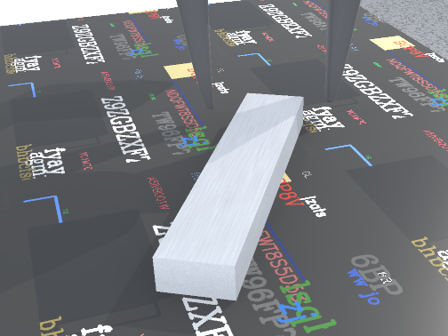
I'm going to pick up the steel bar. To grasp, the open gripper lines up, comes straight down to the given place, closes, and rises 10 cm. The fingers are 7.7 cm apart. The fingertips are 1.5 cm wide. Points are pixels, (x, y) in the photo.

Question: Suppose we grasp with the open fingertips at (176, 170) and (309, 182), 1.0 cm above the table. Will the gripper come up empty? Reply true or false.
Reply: false
